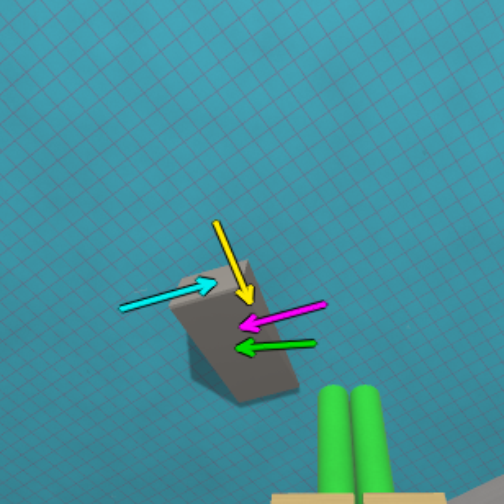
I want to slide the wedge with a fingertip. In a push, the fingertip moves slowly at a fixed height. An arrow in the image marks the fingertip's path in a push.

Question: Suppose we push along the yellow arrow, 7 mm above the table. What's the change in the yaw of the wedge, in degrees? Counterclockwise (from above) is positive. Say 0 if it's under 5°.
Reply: -22
